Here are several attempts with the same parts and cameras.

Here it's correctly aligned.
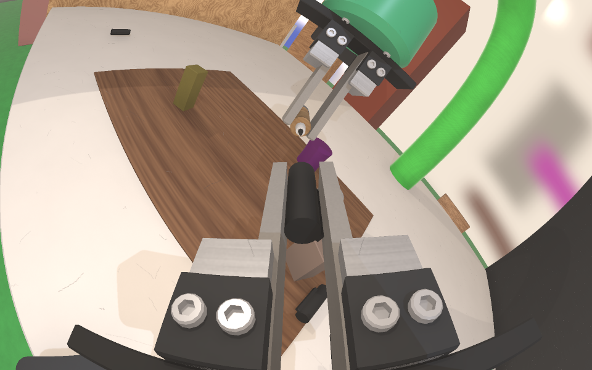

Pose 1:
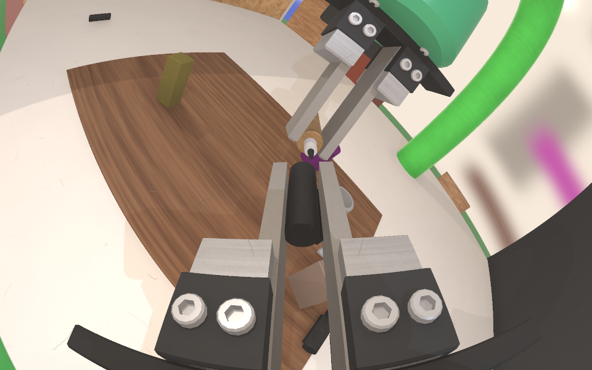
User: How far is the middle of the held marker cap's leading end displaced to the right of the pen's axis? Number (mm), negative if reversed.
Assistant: -4
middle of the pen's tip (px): [311, 157]

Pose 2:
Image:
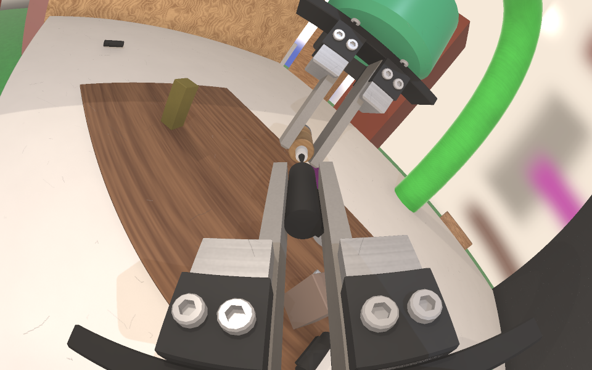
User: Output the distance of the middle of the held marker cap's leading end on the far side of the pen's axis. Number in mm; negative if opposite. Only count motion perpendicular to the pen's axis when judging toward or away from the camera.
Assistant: 0
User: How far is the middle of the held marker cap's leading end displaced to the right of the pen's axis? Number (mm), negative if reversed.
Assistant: 0
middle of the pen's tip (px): [301, 160]

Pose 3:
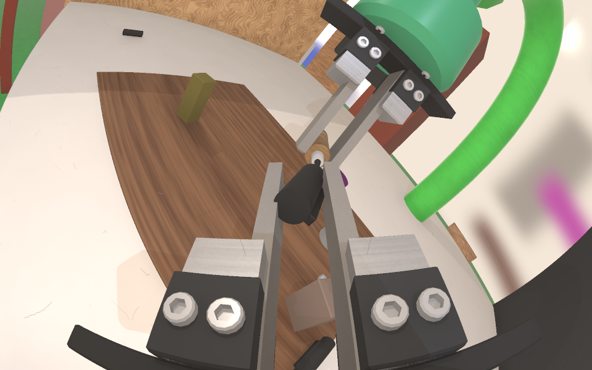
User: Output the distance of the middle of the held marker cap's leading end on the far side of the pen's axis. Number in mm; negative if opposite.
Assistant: -1
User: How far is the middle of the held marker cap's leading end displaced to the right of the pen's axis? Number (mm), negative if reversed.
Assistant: -2
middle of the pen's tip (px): [317, 166]

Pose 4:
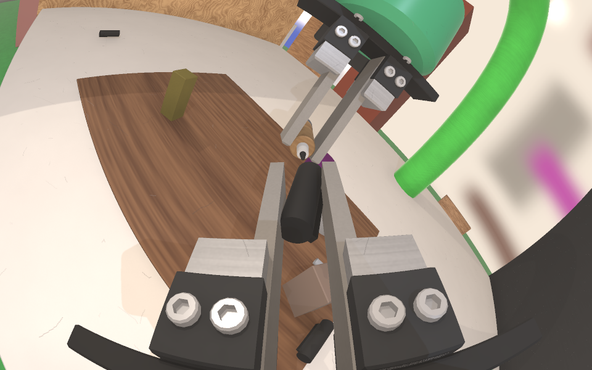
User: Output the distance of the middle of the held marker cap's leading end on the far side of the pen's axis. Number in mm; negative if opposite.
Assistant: -2
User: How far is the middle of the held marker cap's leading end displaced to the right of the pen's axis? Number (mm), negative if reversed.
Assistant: 3
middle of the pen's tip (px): [303, 158]

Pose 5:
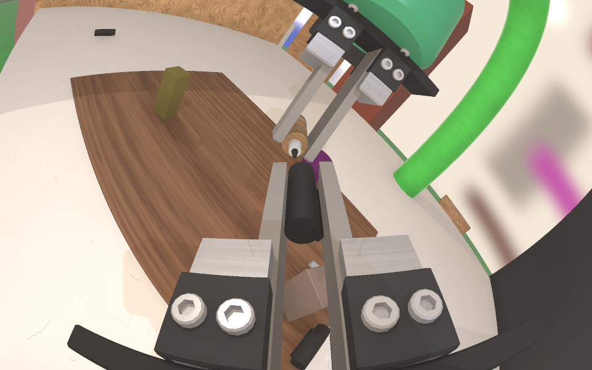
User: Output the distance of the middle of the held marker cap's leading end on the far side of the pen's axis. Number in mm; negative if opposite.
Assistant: 2
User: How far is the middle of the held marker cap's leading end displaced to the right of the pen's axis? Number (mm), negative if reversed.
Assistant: 3
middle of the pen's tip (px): [294, 156]

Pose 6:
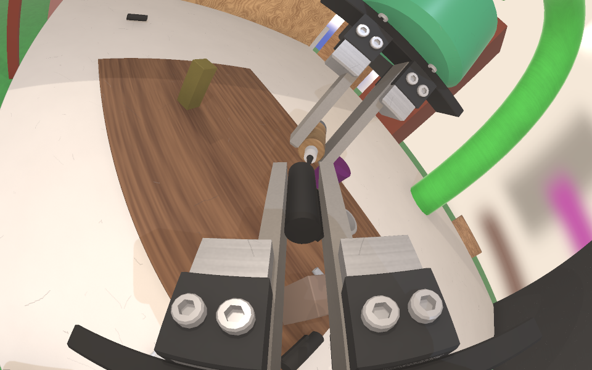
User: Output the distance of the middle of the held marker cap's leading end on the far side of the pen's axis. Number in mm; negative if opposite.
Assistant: 0
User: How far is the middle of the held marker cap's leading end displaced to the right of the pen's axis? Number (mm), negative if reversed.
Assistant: -2
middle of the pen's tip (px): [309, 162]

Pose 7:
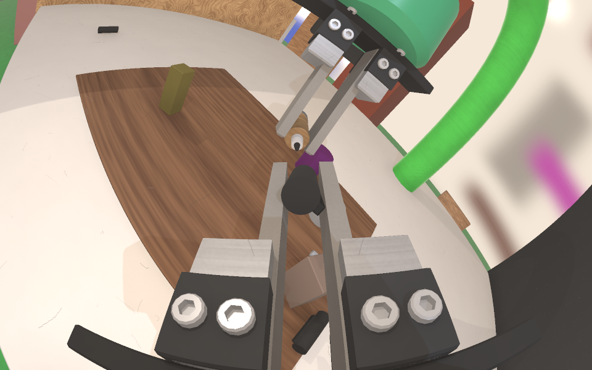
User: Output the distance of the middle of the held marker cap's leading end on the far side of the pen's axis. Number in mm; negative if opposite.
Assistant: 3
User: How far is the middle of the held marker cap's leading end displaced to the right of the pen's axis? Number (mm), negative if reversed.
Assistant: 3
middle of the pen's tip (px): [296, 149]
